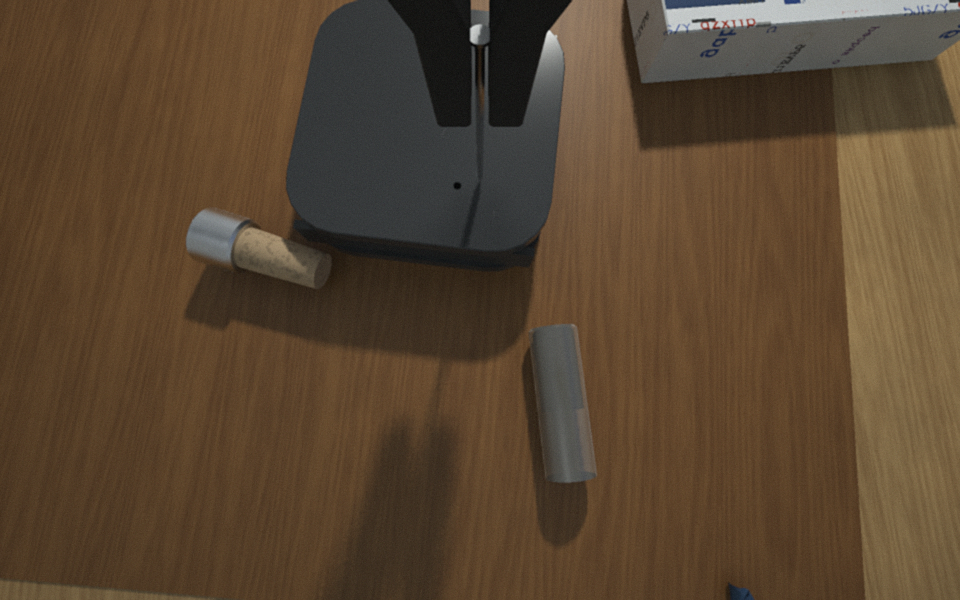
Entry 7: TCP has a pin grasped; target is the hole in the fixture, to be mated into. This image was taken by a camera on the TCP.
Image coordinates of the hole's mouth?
(457, 185)
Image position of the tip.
(479, 180)
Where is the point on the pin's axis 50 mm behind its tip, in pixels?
(479, 74)
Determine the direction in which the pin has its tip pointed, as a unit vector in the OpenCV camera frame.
[0.00, 0.24, 0.97]
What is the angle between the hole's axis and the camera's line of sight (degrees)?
25°
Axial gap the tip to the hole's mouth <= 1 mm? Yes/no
Yes
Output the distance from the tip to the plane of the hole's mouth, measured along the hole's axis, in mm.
0.2 mm
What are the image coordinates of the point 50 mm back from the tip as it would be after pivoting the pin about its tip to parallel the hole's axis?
(481, 84)
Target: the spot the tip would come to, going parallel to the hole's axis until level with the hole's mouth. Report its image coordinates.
(479, 180)
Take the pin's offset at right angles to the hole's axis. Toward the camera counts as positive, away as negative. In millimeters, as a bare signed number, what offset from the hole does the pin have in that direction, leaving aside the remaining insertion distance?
-1.6
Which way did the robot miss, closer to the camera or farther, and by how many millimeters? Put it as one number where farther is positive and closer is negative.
+1.6 mm
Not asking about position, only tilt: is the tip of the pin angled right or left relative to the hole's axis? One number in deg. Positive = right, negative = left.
0
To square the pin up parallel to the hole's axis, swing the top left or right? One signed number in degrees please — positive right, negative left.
0
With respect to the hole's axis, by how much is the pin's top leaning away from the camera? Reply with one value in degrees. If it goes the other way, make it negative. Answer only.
3
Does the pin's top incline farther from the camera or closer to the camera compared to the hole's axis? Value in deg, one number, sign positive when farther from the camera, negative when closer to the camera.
3
